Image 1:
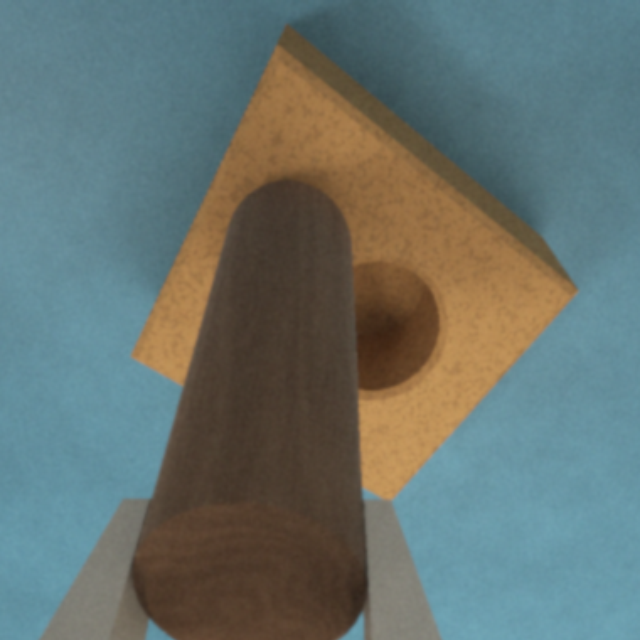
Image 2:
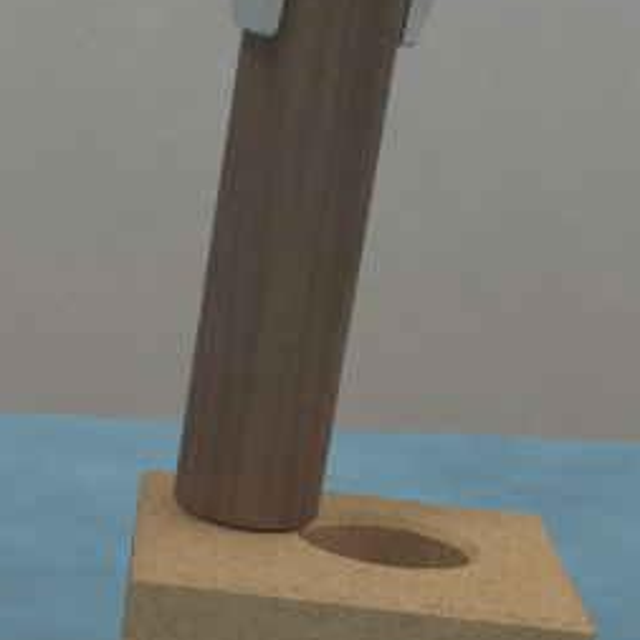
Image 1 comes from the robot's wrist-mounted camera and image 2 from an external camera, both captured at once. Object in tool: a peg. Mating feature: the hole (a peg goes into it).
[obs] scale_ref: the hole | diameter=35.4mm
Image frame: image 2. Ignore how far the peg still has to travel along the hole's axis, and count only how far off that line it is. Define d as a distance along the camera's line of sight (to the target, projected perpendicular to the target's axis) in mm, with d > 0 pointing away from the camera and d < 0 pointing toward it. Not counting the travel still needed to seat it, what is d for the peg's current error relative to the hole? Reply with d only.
3.4
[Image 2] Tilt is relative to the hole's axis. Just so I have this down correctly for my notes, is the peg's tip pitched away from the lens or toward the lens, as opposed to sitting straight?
Away
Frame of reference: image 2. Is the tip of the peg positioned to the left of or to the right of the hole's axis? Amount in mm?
Left, 30.8 mm
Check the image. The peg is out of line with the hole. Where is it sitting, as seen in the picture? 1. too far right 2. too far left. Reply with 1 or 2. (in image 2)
2
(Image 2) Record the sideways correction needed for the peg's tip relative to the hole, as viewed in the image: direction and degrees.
Right, 1.6°
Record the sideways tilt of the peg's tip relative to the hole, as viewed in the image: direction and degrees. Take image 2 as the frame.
Left, 1.6°
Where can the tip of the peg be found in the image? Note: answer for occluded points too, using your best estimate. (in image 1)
[289, 248]
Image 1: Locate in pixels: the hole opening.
[374, 333]
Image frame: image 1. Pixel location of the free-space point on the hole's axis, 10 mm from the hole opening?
[376, 349]
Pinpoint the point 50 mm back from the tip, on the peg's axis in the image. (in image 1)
[278, 347]
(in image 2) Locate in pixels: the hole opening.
[388, 540]
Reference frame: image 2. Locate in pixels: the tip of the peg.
[244, 511]
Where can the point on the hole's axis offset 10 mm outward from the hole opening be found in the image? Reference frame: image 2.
[394, 494]
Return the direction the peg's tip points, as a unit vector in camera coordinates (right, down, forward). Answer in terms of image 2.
[-0.17, 0.93, 0.32]
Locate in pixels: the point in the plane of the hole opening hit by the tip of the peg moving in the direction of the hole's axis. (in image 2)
[243, 515]
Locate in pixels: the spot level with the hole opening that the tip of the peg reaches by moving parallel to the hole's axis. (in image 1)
[289, 247]
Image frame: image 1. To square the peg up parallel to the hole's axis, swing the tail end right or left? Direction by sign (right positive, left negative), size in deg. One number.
0.4
